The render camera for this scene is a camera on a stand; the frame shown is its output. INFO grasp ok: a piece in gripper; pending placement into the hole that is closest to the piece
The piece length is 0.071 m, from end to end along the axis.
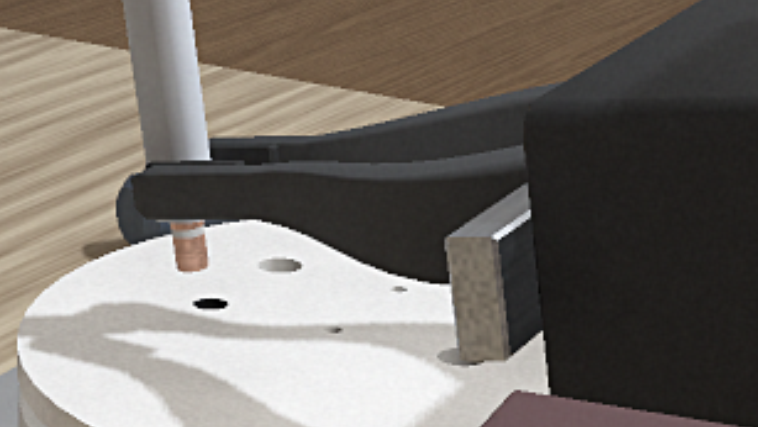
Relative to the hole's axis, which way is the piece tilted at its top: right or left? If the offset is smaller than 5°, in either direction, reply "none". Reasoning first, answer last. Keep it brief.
Tip at [193, 267]
30 mm back along its center line: [163, 51]
If it were straight, that would be at [193, 52]
The difference has a component of 30.4 px left
At about 7.64 px/mm, that's 30.4 / 7.64 = 4.0 mm
Its top leans asin(4.0 / 30) = 8° that way, so its tip points right
So: left
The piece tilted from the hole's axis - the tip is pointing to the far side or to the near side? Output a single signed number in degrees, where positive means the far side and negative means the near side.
-2
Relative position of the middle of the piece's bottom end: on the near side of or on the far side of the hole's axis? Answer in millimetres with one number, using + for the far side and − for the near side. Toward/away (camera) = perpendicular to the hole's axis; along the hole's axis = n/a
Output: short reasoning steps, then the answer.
Tip at [193, 267], hole at [210, 303]
Gap along the axis ≈ 7.6 mm
Pushed straight in, it lands at [192, 319]
Its miss has a component of 15.8 px to the near side
Scale that way ≈ 2.49 px/mm
Offset = 15.8 / 2.49 = 6.3 mm
So: -6.3
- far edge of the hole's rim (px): [210, 298]
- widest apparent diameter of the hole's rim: 34 px
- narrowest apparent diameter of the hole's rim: 11 px
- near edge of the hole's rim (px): [210, 309]
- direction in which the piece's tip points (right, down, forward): [0.10, 0.94, 0.32]
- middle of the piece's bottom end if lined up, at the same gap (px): [210, 252]
